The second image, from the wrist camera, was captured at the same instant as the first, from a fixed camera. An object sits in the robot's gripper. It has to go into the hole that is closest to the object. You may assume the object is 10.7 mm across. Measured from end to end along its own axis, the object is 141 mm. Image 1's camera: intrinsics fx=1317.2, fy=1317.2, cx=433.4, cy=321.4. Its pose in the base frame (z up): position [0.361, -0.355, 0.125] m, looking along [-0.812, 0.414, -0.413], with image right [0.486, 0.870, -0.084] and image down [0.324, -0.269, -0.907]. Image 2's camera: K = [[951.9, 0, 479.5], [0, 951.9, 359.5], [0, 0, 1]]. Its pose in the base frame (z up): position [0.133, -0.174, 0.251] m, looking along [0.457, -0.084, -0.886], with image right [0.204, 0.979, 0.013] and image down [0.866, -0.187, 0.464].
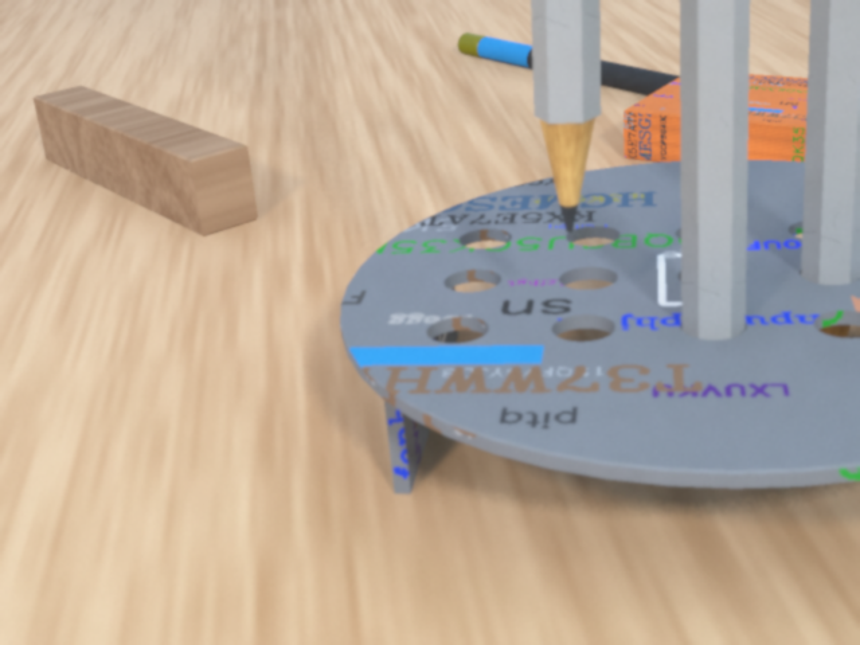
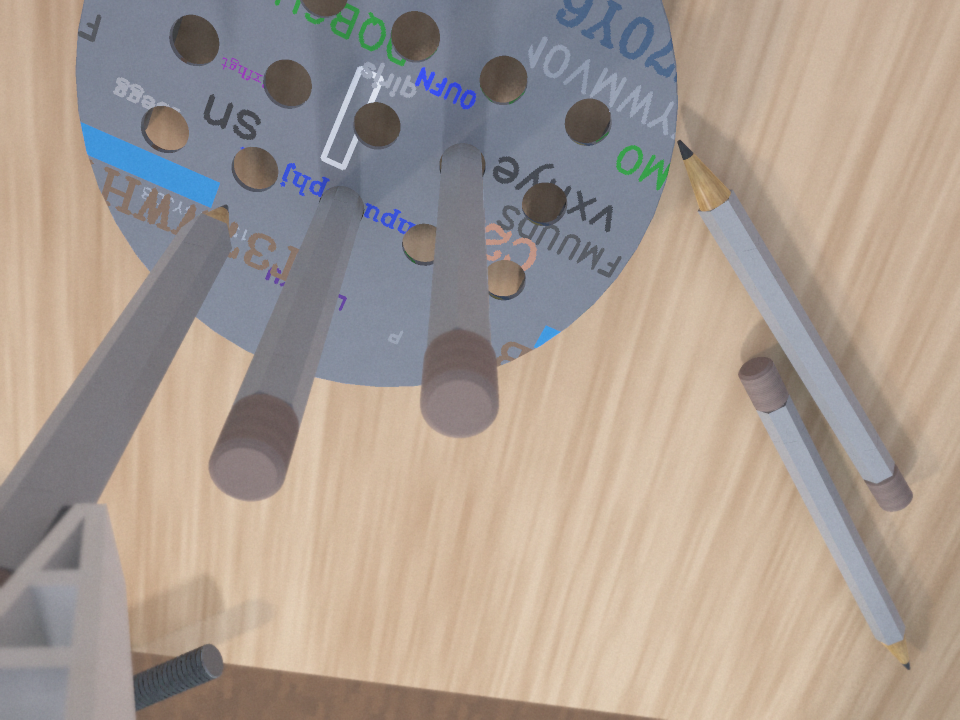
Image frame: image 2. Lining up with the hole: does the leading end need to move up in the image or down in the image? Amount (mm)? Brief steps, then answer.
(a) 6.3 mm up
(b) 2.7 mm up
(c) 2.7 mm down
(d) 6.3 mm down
Leading end at [225, 206], hole at [254, 169]
Gap along the axis ≈ 19.6 mm
Pushed straight in, it lands at [244, 180]
Its miss has a component of 11.0 px down in the image
Scale that way ≈ 4.09 px/mm
Offset = 11.0 / 4.09 = 2.7 mm
Final answer: b

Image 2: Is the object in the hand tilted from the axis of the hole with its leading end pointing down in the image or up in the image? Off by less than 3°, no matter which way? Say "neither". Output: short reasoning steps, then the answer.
Leading end at [225, 206]
50 mm back along its center line: [170, 298]
If it were straight, that would be at [162, 298]
The difference has a component of 0.0 px down in the image
At about 5.27 px/mm, that's 0.0 / 5.27 = 0.0 mm
Its rear end leans asin(0.0 / 50) = 0° that way
Final answer: neither

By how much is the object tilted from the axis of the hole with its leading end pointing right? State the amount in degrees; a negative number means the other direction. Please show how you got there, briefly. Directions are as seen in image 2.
Leading end at [225, 206]
50 mm back along its center line: [170, 298]
If it were straight, that would be at [162, 298]
The difference has a component of 7.6 px right
At about 5.7 px/mm, that's 7.6 / 5.7 = 1.3 mm
Its rear end leans asin(1.3 / 50) = 1° that way, so its leading end points left
Final answer: -1
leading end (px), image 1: [569, 231]
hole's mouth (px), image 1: [583, 327]
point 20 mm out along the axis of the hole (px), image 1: [579, 220]
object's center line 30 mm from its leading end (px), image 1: [566, 51]
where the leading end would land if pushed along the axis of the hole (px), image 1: [574, 337]

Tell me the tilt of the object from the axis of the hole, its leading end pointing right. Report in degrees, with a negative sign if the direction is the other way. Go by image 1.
-1

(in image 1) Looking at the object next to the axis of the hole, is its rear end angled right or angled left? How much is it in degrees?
right, 1°

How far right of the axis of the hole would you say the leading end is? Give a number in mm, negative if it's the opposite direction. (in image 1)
-1.7
